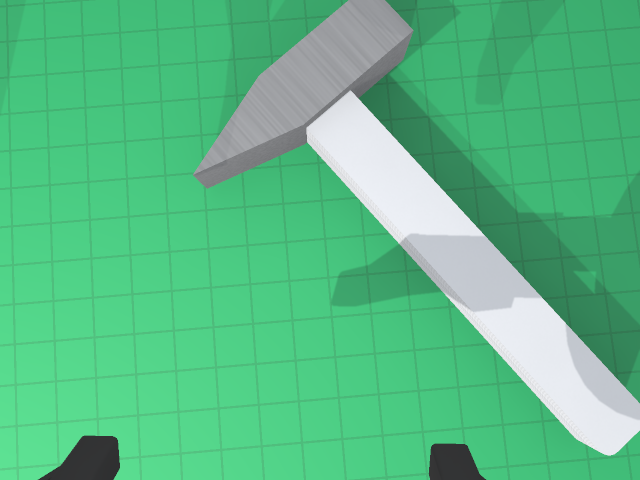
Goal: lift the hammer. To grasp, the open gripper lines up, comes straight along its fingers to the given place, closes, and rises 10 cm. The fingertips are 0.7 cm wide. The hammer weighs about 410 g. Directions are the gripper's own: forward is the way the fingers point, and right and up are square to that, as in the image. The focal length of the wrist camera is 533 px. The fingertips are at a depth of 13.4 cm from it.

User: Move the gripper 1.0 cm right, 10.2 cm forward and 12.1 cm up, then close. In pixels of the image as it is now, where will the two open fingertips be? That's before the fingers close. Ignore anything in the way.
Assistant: (222, 10) and (425, 15)

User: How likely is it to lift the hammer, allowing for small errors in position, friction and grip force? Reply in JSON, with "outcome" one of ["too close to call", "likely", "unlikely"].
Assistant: {"outcome": "unlikely"}

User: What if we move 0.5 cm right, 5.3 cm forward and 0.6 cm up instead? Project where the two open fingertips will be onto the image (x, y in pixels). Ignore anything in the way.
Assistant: (189, 341) and (415, 346)

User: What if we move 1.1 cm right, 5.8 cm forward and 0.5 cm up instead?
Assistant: (209, 338) and (428, 343)

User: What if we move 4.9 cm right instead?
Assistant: (312, 457) and (622, 464)

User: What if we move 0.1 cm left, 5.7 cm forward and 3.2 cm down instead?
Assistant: (179, 432) and (390, 437)
